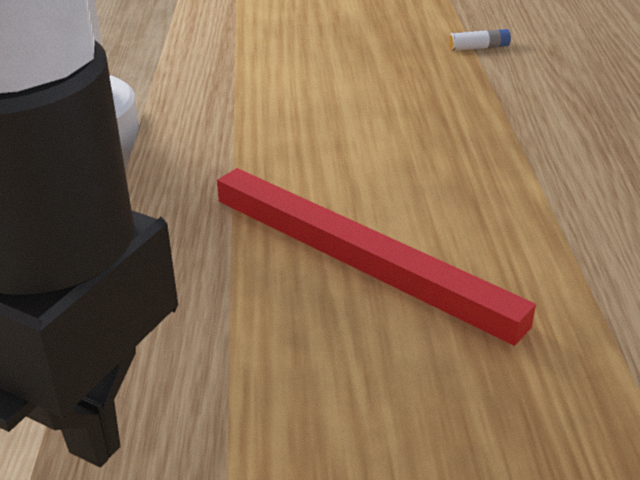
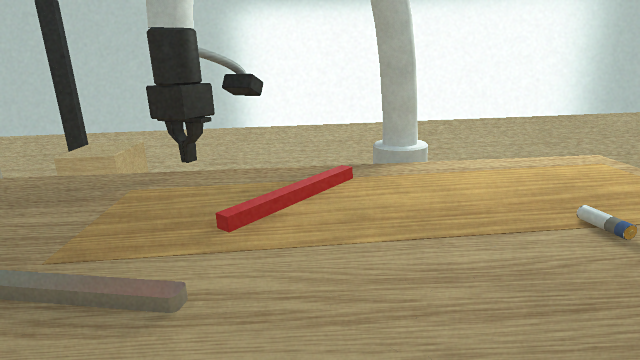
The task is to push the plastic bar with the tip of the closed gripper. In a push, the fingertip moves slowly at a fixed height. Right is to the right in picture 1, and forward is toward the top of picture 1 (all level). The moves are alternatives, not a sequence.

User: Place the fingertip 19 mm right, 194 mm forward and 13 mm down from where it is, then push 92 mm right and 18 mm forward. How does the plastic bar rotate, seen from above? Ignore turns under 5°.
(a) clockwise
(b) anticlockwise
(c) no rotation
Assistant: a

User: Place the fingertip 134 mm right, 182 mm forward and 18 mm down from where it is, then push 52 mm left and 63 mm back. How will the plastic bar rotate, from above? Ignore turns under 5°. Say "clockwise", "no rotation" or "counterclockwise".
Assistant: counterclockwise

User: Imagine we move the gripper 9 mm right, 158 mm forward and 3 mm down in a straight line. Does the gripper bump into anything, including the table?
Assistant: No

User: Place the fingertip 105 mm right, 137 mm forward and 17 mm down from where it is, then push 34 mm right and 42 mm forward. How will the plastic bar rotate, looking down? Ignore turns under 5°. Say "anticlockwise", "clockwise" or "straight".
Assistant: anticlockwise

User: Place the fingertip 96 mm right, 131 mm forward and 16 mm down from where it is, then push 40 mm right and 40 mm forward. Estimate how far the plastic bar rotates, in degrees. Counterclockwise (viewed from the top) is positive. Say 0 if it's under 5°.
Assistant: 10
